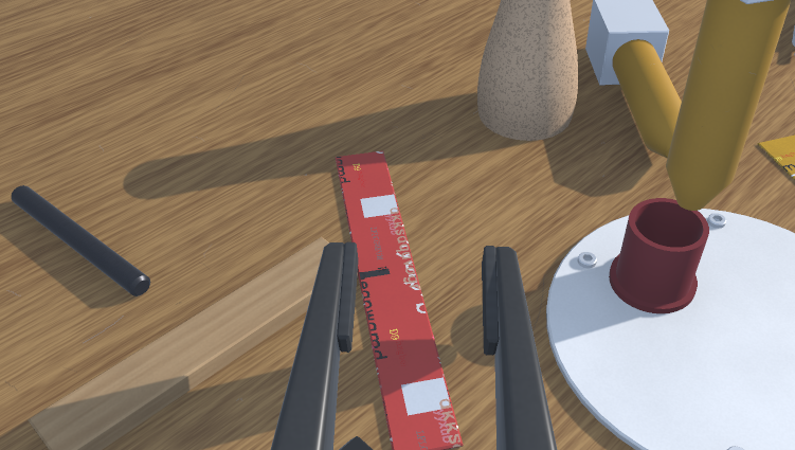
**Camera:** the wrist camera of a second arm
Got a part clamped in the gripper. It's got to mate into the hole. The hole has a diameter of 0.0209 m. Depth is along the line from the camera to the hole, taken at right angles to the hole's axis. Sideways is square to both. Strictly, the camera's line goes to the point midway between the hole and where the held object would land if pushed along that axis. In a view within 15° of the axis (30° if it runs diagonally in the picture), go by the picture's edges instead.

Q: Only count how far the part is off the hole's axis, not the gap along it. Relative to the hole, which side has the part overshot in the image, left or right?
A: Right
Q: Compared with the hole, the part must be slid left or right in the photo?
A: Left
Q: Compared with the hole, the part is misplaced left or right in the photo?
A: Right
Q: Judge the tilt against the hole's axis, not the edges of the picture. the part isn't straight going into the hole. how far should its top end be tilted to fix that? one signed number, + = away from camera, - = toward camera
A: -5°
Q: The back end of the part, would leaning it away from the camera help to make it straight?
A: No
